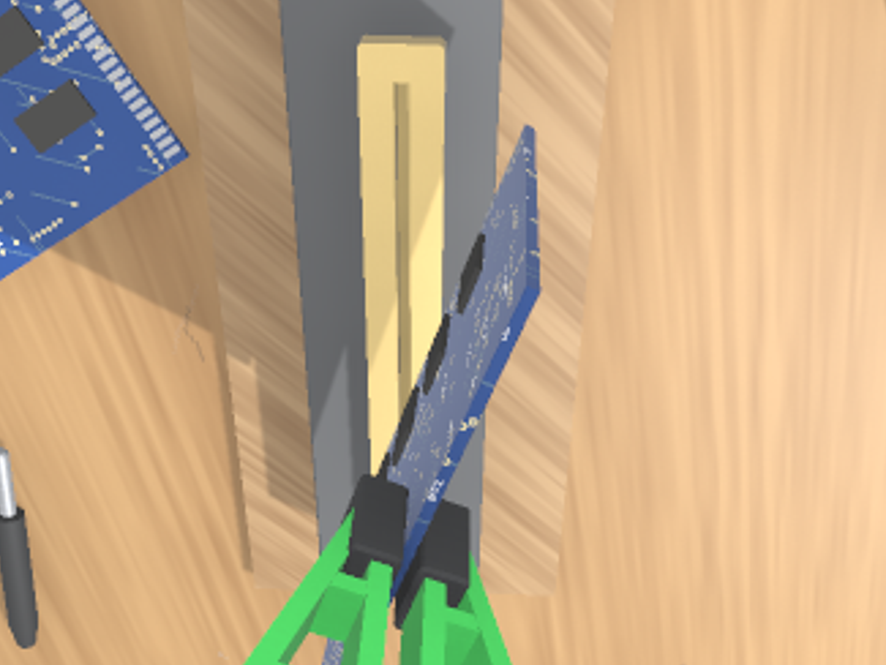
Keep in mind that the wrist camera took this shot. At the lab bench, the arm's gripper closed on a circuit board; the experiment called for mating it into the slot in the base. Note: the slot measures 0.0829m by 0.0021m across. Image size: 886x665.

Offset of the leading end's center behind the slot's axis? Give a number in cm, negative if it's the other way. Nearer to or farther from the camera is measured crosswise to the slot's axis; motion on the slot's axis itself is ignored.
-0.07

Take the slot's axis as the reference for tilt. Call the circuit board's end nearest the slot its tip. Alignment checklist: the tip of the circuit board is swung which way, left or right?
right

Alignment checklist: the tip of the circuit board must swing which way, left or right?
left

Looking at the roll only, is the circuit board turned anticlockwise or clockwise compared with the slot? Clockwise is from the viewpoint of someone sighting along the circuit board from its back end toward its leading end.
Clockwise

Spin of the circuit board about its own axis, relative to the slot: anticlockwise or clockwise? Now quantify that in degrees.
Clockwise, 21 degrees

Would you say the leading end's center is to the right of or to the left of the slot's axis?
Right

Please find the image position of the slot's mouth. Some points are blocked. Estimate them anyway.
[403, 329]

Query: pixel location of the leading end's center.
[431, 355]

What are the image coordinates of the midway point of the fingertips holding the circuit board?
[404, 519]

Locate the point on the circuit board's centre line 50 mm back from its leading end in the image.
[405, 518]

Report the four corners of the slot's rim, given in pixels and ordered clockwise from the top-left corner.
[394, 93], [408, 94], [410, 510], [400, 510]

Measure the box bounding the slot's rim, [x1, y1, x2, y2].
[394, 93, 410, 510]

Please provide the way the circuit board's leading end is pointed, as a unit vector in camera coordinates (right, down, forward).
[0.04, -0.60, 0.80]

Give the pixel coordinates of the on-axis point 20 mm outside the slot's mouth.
[397, 378]

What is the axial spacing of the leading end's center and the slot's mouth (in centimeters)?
1.11 cm

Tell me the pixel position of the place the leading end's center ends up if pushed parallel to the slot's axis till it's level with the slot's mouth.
[433, 328]
